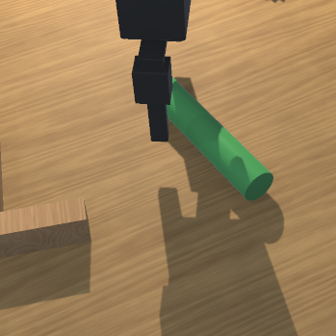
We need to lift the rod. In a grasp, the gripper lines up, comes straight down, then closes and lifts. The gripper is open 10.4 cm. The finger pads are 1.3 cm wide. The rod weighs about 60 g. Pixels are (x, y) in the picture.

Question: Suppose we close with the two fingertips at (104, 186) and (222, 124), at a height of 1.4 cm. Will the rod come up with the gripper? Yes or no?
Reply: Yes
